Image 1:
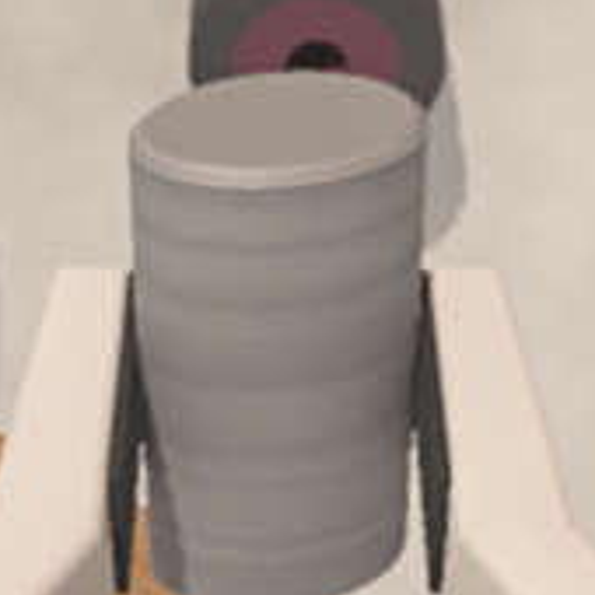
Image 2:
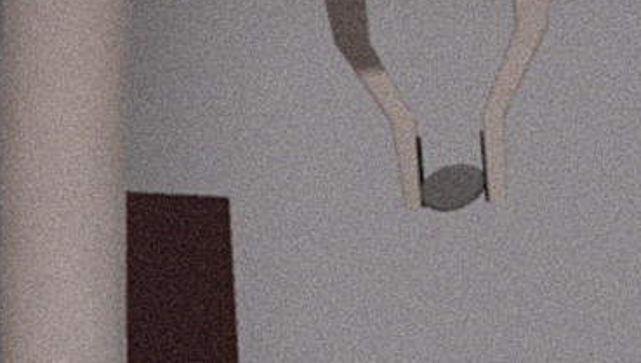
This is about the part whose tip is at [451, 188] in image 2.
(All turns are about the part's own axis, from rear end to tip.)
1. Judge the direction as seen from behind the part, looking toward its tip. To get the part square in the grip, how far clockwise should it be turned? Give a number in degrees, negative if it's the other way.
-14.0
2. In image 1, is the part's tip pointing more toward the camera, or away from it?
Toward
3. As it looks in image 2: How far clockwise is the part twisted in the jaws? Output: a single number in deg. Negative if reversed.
-14.0
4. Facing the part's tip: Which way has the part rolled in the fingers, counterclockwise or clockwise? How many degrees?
Counterclockwise, 14.0°
